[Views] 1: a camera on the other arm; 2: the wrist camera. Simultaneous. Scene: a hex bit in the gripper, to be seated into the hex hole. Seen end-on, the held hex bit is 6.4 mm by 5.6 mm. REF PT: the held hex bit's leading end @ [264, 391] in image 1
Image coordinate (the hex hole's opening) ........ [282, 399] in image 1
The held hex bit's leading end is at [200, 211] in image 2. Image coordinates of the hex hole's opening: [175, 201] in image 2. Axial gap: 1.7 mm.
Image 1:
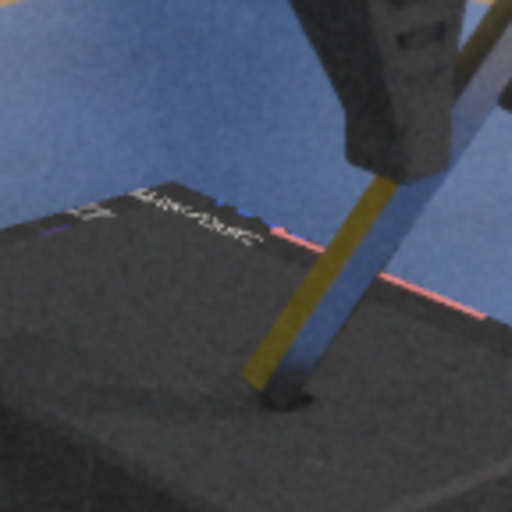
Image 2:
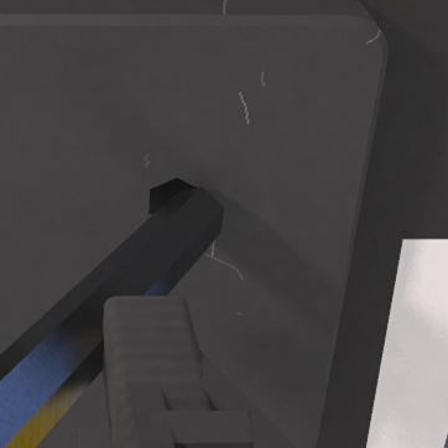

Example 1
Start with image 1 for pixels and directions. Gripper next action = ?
Swing the hex bit's back end 31.1 degrees to the left and 12.5 degrees toward the viewer, pivoting on its tip. Move the hex bit 2 mm to the right and 2 mm away from the viewer. Then guide it straight in.
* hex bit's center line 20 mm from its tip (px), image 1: [376, 227]
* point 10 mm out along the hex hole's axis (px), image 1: [286, 308]
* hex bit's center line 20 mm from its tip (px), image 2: [123, 290]
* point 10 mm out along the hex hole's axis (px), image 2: [186, 264]
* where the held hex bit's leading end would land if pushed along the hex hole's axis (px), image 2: [198, 201]
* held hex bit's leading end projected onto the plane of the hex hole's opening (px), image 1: [263, 406]

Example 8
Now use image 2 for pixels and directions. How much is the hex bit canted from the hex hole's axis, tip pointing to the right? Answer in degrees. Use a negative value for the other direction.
+26.1

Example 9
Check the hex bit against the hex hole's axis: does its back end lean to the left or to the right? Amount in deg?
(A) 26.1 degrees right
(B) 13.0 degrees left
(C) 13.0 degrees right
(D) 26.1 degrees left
D

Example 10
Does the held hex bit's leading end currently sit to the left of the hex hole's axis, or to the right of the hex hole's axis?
right
